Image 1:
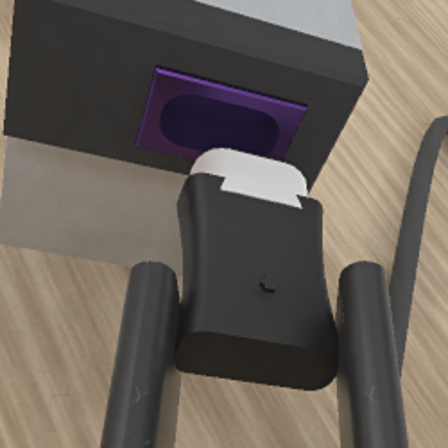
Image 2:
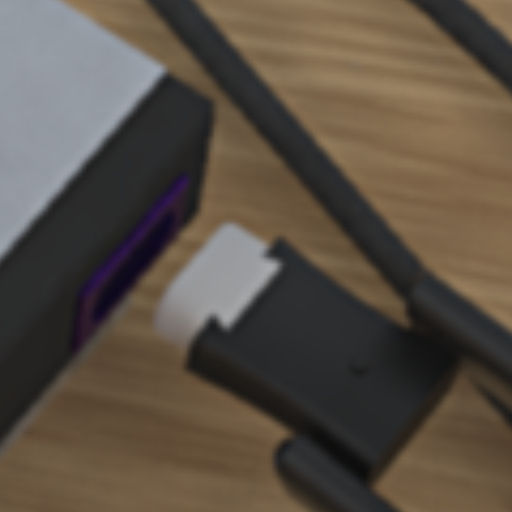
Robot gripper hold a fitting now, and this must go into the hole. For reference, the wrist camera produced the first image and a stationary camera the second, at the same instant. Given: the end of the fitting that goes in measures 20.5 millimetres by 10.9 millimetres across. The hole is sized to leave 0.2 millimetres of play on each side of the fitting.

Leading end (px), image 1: (248, 178)
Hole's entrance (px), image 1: (220, 128)
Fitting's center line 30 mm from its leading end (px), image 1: (257, 314)
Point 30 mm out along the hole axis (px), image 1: (223, 257)
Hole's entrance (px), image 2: (133, 266)
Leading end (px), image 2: (191, 275)
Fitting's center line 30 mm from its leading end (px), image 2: (363, 390)
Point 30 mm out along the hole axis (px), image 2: (305, 381)
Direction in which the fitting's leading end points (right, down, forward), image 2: [-0.76, -0.50, 0.41]
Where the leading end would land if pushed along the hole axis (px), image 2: (156, 252)
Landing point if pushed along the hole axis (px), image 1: (247, 154)

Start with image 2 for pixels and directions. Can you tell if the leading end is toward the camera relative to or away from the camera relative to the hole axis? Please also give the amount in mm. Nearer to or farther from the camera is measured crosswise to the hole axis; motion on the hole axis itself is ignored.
Away, 6.6 mm

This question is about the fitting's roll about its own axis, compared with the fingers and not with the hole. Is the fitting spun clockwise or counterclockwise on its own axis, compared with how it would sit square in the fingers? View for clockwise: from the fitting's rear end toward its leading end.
Clockwise

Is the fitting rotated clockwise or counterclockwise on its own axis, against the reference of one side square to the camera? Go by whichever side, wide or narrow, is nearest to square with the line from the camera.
Clockwise
